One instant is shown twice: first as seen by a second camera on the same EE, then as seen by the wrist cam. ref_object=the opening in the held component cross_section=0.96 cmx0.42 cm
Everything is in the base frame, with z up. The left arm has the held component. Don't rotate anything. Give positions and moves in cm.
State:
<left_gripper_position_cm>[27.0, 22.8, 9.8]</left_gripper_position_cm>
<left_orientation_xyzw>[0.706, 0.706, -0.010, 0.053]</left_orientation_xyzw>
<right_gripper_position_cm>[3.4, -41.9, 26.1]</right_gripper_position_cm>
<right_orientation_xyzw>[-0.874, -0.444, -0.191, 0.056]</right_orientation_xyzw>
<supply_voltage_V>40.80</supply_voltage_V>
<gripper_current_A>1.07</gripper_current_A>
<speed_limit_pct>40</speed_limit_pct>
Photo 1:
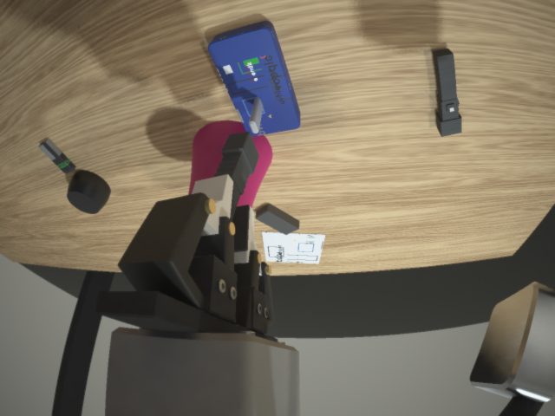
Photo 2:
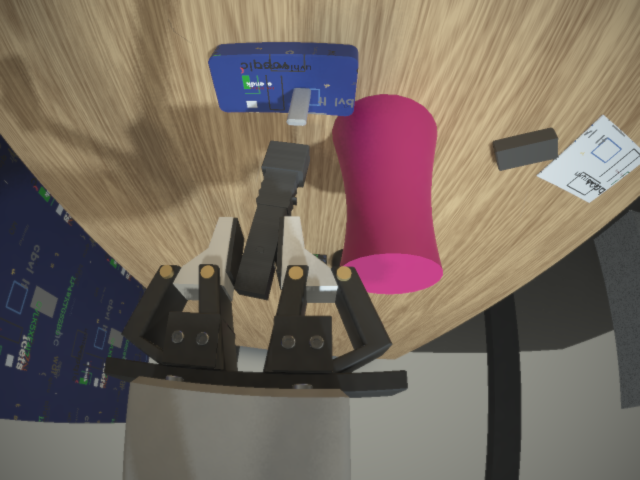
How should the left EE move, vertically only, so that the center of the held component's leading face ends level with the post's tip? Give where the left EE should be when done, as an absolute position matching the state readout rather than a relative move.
[27.0, 22.8, 8.3]

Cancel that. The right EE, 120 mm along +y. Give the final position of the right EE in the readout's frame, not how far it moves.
[3.4, -29.9, 26.1]
